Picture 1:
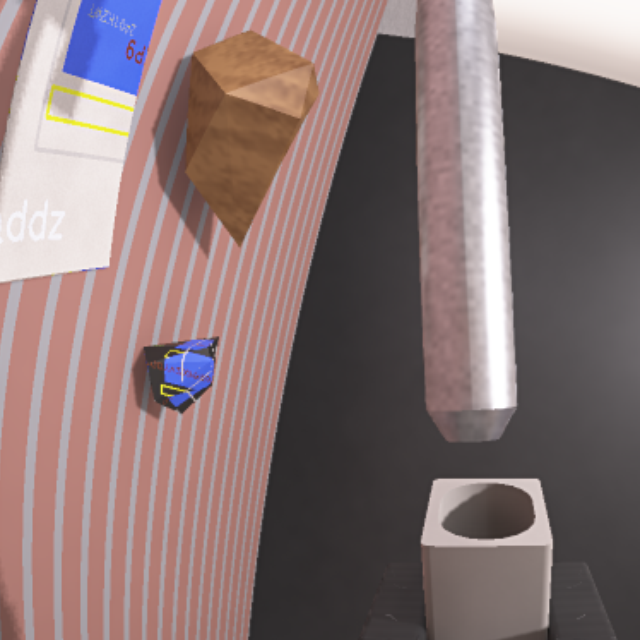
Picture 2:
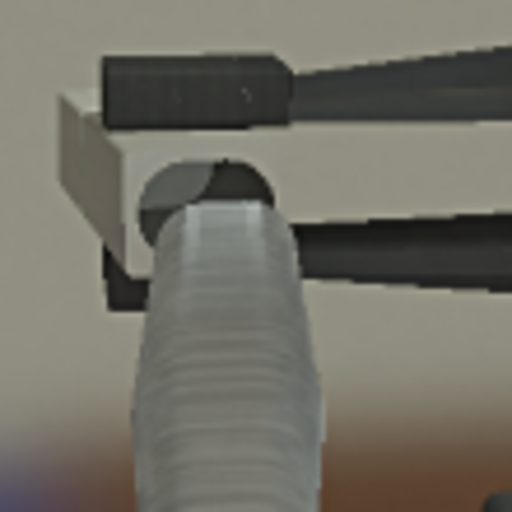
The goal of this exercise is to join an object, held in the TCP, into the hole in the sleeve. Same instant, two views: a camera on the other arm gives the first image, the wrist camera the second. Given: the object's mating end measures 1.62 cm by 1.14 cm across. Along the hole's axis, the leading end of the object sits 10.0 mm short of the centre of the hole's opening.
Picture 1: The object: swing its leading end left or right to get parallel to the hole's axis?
left

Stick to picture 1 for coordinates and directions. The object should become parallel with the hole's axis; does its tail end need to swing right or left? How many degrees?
2° right

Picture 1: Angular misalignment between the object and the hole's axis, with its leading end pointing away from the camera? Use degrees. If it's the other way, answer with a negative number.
-13

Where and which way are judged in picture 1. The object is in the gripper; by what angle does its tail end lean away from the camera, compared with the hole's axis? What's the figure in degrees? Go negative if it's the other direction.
13
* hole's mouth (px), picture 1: [486, 508]
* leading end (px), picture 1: [472, 438]
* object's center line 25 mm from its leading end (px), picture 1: [464, 245]
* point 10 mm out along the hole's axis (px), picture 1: [486, 438]
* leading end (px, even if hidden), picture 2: [225, 241]
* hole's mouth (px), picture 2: [206, 210]
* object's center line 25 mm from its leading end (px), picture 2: [226, 302]
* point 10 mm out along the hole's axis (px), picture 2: [225, 226]
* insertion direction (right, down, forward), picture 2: [-0.26, -0.09, 0.96]
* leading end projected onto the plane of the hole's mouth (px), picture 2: [207, 224]
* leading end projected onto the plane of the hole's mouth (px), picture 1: [473, 508]
